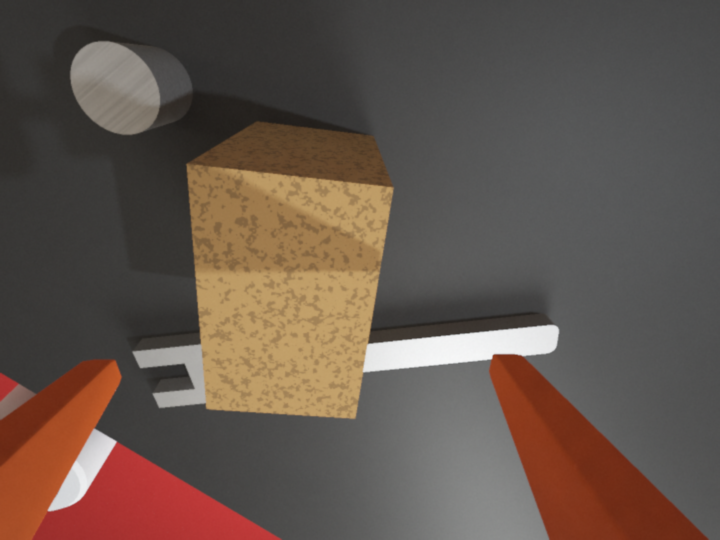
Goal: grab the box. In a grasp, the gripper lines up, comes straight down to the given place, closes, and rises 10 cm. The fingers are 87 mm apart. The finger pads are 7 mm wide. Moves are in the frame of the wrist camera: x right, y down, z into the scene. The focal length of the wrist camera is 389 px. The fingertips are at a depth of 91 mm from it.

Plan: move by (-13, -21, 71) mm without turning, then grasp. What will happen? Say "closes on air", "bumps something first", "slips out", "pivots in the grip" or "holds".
holds

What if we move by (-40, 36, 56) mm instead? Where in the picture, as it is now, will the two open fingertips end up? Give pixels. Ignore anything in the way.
(104, 428) and (336, 423)

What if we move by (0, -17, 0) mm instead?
(118, 296) and (490, 292)

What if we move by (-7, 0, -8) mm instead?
(62, 380) and (472, 373)
